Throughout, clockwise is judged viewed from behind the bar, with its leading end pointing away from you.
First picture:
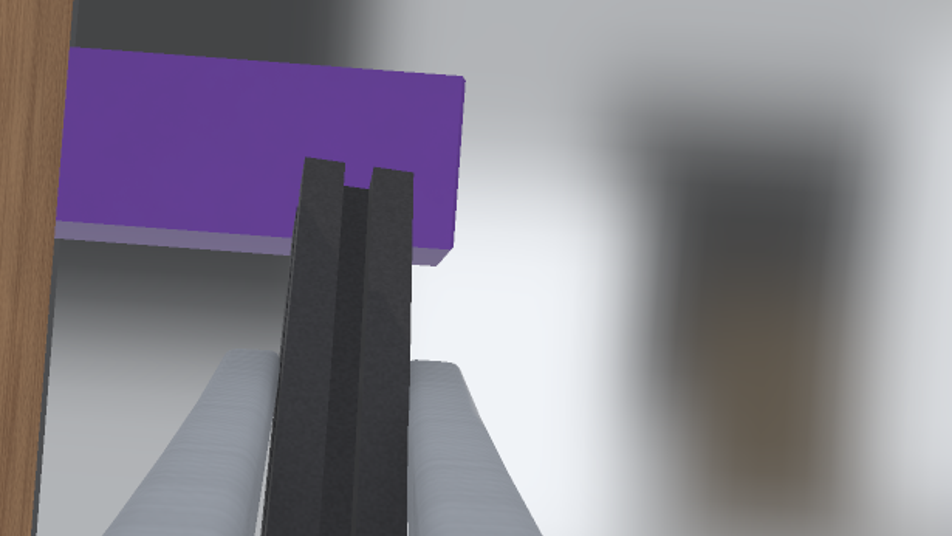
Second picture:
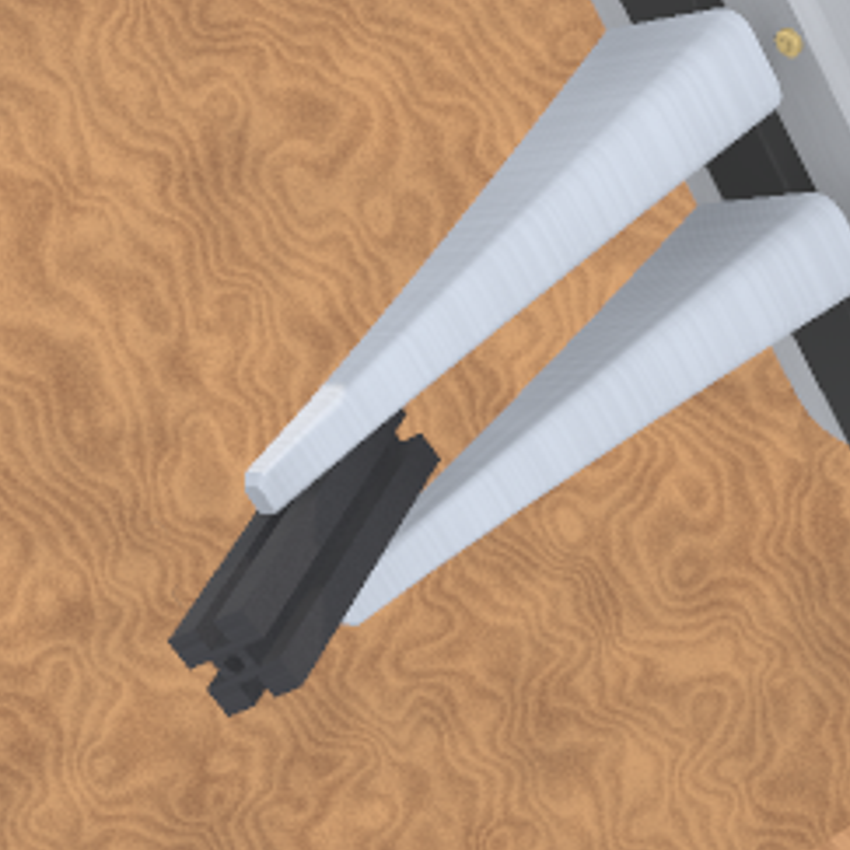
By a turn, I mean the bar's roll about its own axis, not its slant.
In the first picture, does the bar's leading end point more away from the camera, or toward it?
Away

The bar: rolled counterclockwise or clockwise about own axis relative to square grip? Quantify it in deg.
6 degrees clockwise

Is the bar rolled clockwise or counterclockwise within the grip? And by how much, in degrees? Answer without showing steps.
6 degrees clockwise

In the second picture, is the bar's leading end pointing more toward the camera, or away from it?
Toward
